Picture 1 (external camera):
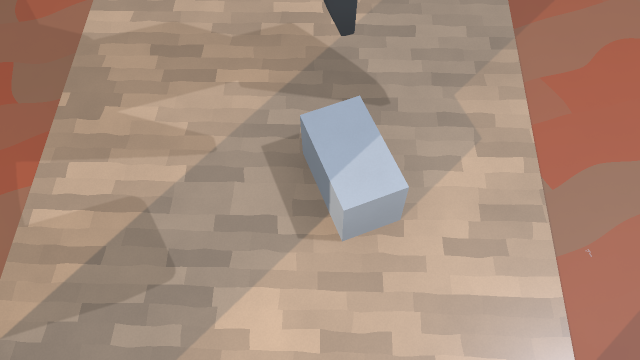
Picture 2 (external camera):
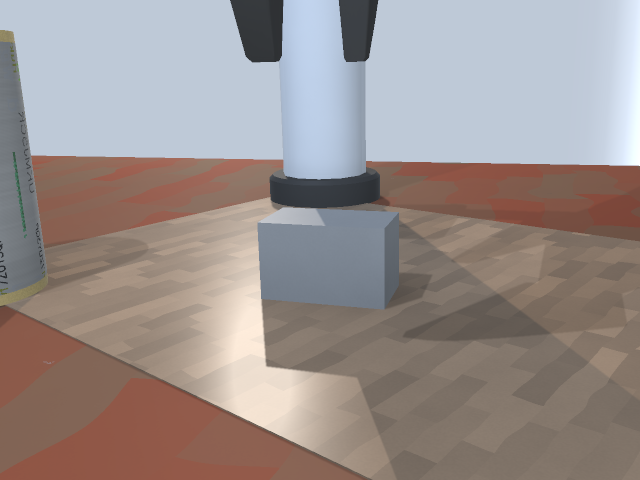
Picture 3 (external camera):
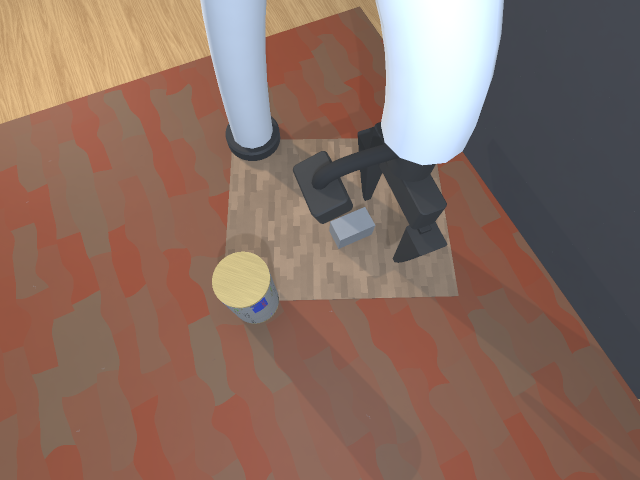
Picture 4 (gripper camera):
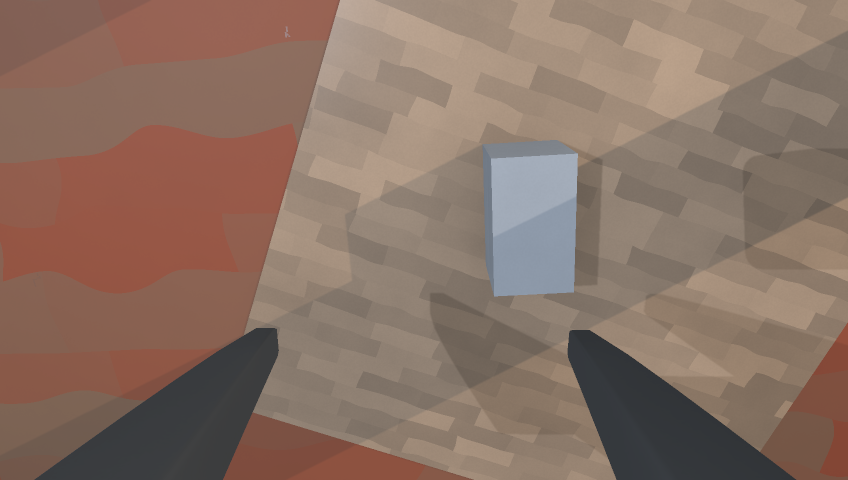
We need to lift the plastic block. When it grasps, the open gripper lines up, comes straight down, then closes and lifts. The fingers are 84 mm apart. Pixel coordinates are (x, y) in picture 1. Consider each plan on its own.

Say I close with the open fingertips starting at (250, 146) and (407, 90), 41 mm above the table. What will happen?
The fingers miss it, and close on air.

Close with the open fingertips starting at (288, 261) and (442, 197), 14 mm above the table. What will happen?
It slips out as the fingers close.

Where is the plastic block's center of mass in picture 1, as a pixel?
(351, 168)

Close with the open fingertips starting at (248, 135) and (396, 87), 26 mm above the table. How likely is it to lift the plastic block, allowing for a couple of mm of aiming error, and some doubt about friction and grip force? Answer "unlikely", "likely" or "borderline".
borderline

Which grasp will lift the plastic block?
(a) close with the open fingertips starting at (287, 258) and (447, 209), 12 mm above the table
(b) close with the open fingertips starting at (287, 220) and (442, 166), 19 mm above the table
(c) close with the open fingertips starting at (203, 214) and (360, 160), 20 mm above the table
(b)

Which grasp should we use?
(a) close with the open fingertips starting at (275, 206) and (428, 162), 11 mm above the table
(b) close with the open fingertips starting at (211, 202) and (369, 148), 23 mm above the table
(a)
